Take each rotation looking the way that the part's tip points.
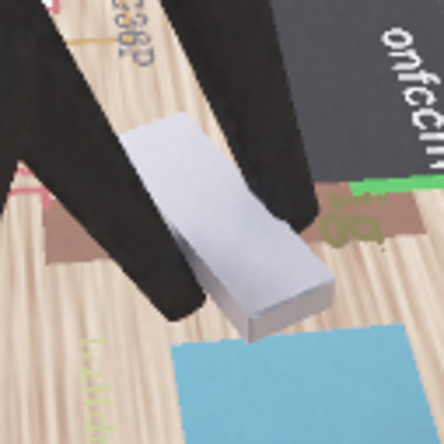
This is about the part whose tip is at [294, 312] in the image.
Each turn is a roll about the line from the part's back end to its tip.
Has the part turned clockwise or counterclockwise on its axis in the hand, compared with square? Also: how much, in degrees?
Counterclockwise, 20°
